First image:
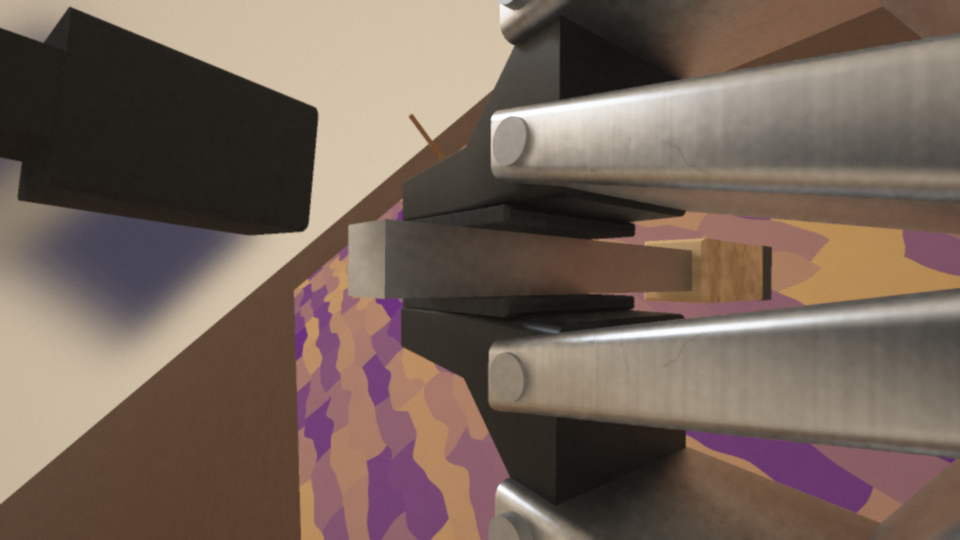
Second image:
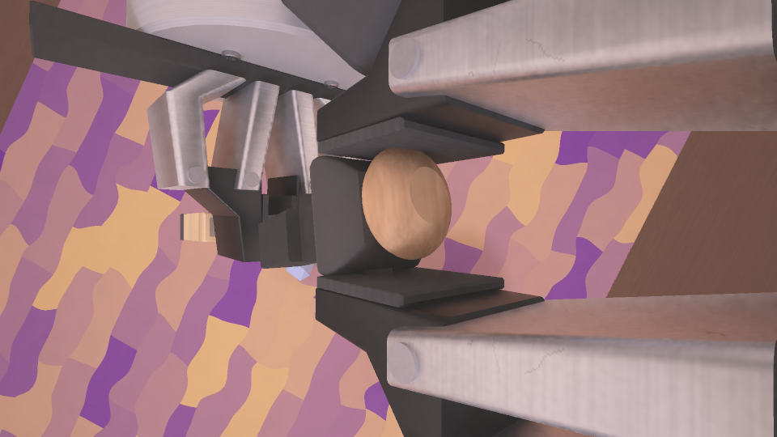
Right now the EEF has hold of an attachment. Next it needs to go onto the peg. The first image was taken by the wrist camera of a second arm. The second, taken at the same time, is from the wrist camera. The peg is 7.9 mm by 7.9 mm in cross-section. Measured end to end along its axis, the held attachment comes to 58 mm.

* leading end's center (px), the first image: [282, 175]
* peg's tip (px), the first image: [365, 259]
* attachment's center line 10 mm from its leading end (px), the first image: [173, 147]
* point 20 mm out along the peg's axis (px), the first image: [131, 251]
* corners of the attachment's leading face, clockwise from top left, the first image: [258, 128], [321, 106], [309, 232], [248, 236]
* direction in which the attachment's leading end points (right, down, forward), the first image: [0.62, 0.09, 0.78]
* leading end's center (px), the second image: [281, 245]
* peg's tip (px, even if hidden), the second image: [296, 227]
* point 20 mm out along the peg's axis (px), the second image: [334, 228]
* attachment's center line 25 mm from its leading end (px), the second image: [324, 230]
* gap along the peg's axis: 7 mm
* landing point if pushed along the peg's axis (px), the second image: [269, 244]
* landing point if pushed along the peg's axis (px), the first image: [346, 185]
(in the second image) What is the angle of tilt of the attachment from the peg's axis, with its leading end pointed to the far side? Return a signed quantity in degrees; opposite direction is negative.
+5
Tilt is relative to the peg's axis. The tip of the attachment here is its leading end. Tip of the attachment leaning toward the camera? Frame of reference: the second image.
No
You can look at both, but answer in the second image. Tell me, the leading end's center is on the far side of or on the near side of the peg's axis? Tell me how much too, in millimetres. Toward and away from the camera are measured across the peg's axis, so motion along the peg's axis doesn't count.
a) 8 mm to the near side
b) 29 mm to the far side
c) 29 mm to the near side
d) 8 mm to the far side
a
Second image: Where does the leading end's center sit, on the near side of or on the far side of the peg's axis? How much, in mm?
near side, 8 mm
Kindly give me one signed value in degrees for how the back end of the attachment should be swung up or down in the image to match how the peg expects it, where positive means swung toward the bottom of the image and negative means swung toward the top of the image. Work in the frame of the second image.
+10°
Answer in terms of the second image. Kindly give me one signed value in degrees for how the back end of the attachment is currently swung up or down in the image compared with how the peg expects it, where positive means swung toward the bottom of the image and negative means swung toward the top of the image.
-10°
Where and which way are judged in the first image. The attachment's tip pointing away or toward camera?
away
